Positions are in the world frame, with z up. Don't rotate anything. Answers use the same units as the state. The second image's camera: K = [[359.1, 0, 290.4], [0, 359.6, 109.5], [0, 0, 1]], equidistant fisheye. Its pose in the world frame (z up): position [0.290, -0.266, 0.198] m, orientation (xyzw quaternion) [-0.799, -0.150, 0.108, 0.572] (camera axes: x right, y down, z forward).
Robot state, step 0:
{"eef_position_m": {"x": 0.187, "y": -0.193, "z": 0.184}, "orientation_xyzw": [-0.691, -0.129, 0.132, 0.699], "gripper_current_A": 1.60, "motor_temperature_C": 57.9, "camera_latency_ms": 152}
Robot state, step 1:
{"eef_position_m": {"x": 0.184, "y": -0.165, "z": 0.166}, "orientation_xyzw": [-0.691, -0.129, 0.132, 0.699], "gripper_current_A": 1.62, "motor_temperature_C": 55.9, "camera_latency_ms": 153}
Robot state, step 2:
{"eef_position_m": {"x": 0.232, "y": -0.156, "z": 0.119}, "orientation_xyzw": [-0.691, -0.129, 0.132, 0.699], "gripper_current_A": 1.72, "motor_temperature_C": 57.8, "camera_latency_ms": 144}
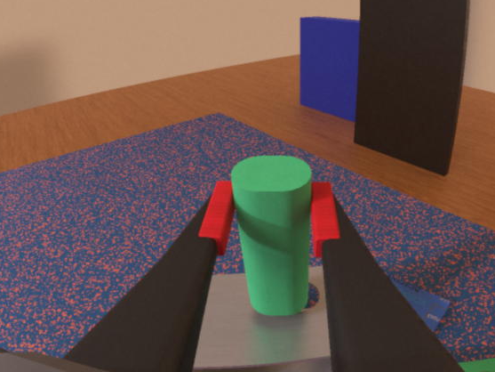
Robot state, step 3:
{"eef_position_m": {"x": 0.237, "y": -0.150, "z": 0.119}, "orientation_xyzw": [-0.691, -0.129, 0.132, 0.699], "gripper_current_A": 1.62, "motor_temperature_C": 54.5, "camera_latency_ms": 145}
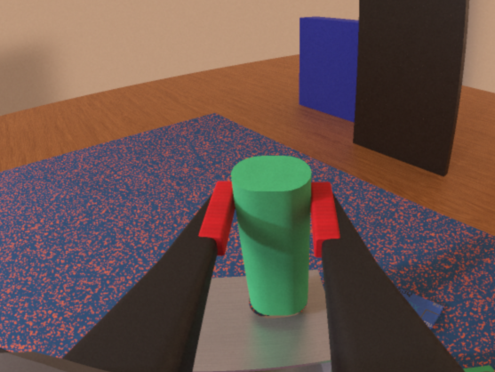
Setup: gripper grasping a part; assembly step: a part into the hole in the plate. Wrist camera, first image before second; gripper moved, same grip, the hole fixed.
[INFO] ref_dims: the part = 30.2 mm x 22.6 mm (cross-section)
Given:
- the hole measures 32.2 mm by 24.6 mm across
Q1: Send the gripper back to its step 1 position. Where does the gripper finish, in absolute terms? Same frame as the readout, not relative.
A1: {"x": 0.184, "y": -0.165, "z": 0.166}
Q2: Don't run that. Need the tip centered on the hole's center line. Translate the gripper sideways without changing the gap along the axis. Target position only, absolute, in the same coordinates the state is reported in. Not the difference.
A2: {"x": 0.235, "y": -0.146, "z": 0.119}
